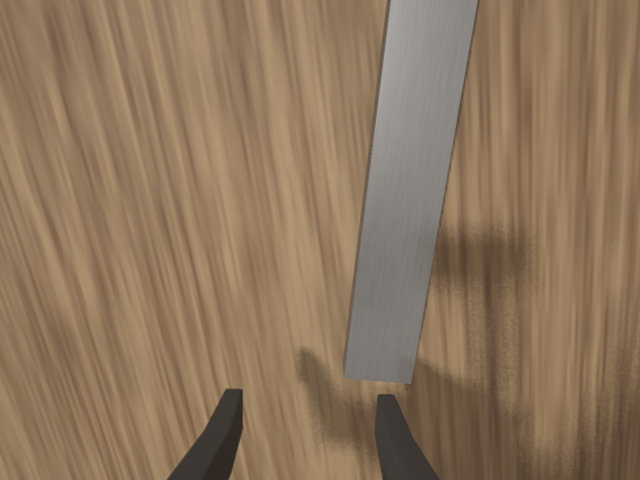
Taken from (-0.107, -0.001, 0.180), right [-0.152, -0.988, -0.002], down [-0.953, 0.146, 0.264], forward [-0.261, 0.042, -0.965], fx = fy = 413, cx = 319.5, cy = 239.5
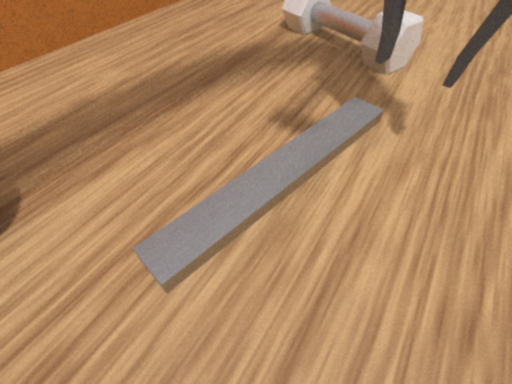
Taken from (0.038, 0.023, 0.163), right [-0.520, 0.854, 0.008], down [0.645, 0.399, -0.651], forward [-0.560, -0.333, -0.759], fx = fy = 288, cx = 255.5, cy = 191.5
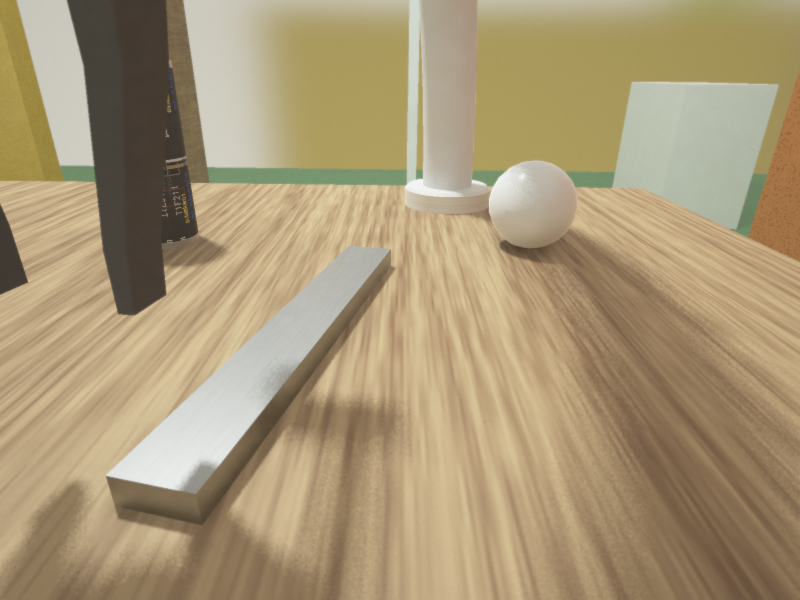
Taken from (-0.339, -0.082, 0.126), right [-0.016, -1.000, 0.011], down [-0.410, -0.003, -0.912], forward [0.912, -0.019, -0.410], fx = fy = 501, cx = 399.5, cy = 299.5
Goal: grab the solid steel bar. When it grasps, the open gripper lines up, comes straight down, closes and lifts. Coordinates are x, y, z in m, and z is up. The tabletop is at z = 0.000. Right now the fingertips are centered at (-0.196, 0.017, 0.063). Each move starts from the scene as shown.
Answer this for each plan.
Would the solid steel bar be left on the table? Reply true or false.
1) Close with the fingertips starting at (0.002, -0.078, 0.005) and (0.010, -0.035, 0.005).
true
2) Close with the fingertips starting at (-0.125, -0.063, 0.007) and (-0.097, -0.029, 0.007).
true
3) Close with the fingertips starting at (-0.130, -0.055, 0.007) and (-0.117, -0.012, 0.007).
false
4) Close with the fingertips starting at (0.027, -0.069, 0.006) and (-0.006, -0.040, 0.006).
true
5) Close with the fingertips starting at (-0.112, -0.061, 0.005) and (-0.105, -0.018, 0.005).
false
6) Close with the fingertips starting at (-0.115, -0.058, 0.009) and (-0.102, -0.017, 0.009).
false
